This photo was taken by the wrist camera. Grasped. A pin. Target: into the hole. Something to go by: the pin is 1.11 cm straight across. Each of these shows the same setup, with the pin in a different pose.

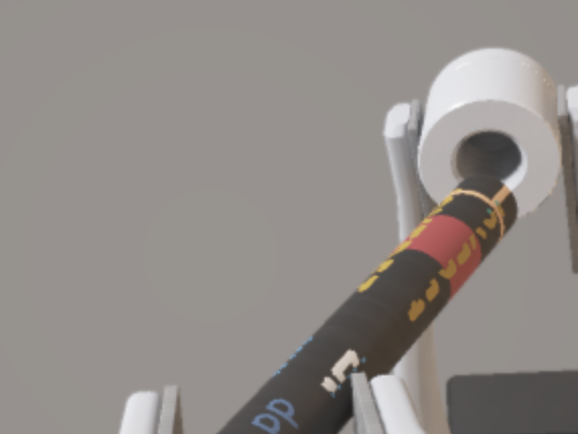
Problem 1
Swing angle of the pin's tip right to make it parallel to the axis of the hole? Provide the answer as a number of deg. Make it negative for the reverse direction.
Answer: -20
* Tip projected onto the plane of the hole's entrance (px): (490, 138)

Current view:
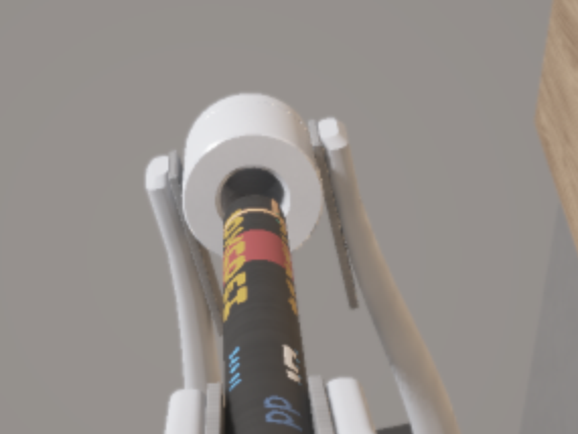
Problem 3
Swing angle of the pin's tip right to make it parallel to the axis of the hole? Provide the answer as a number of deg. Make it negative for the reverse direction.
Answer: 0
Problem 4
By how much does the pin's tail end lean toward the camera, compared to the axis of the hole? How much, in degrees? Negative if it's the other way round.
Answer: 0
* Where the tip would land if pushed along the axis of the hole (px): (252, 200)

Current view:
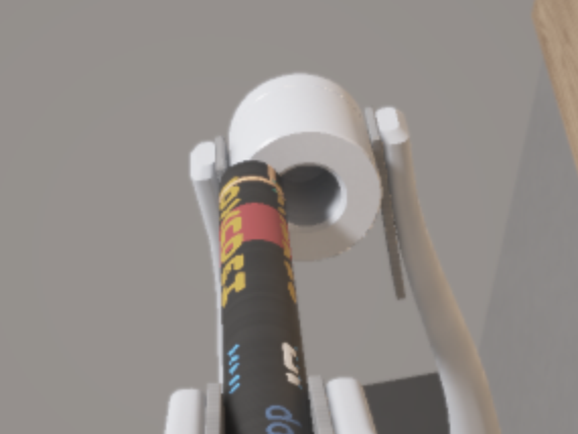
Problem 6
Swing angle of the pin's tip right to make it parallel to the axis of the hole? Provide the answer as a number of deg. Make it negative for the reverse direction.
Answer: 0
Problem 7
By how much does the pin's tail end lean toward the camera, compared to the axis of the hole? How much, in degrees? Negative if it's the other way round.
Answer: 0
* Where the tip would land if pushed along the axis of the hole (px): (250, 188)
